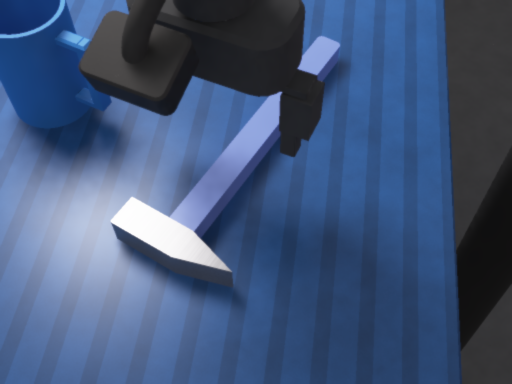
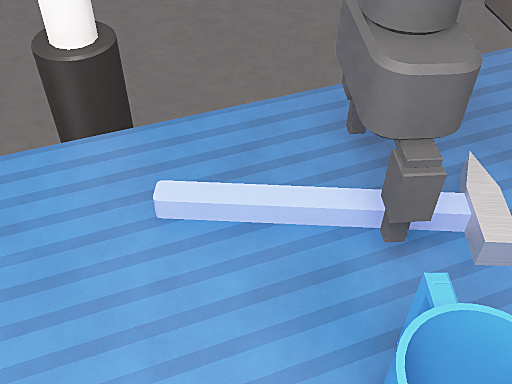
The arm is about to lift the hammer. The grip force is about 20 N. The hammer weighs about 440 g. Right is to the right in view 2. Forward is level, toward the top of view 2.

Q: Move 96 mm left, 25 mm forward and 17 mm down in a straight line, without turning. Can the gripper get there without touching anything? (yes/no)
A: yes
